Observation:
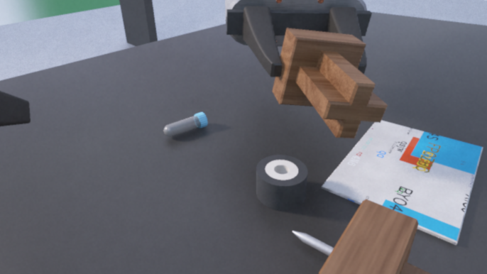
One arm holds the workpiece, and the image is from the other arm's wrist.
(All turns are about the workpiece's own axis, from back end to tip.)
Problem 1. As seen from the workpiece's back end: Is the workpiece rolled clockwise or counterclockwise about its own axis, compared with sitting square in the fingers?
counterclockwise

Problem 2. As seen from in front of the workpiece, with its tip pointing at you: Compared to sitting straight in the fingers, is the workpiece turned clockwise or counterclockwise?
clockwise

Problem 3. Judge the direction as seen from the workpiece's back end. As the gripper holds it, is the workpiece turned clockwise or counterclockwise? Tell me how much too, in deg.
counterclockwise, 7°
